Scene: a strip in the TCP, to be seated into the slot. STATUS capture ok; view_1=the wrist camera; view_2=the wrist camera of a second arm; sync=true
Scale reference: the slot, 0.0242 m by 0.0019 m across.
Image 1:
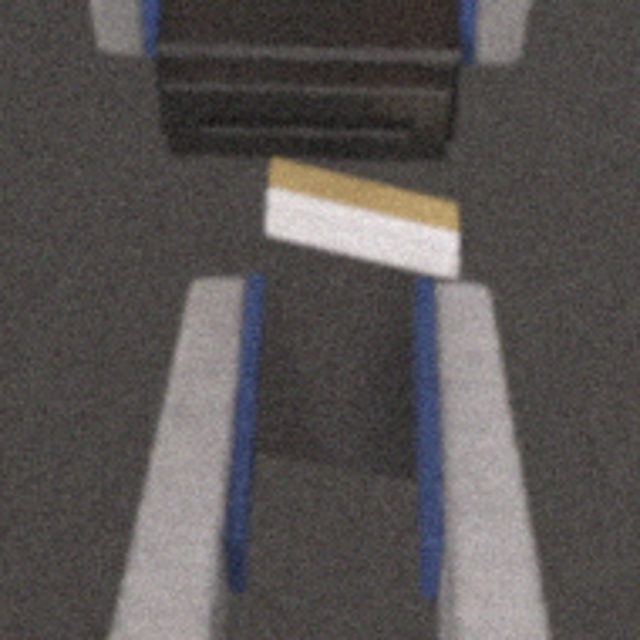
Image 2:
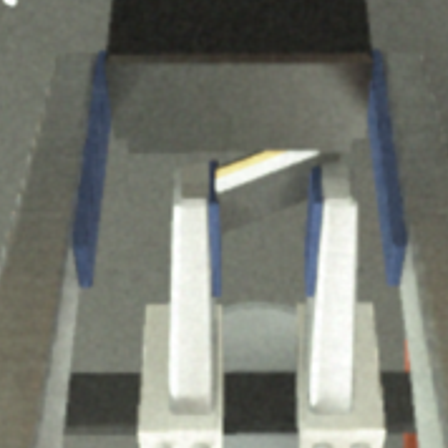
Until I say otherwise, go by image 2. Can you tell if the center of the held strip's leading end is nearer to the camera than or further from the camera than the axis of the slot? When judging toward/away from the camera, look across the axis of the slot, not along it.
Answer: further

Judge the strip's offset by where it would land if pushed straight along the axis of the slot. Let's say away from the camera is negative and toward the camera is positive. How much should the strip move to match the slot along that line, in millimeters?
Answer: +2.0 mm

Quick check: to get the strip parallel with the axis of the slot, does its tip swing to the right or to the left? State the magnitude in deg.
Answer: left, 1°

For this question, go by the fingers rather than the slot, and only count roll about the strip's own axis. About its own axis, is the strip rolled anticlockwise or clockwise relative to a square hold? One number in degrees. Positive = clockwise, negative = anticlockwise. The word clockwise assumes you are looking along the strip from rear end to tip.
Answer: 22

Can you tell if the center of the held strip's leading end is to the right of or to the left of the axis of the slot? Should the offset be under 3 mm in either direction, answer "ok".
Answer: right

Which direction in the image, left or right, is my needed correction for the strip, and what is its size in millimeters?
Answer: Left, 6.9 mm

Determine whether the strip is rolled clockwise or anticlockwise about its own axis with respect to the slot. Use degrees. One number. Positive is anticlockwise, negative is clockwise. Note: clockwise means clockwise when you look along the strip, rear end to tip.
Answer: -22

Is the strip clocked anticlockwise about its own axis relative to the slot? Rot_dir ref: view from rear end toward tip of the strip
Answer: no

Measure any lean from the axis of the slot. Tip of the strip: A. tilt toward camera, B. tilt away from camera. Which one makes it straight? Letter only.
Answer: B
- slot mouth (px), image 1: [306, 125]
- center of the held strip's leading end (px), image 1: [365, 182]
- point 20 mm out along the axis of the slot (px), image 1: [300, 246]
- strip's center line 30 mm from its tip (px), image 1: [360, 428]
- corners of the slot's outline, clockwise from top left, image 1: [203, 117], [409, 122], [409, 134], [204, 129]
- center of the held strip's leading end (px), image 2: [283, 143]
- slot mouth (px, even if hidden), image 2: [239, 123]
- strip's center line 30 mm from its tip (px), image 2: [276, 203]
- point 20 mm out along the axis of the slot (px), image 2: [239, 196]
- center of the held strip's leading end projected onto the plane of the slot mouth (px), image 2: [284, 114]
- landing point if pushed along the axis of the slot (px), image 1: [366, 138]
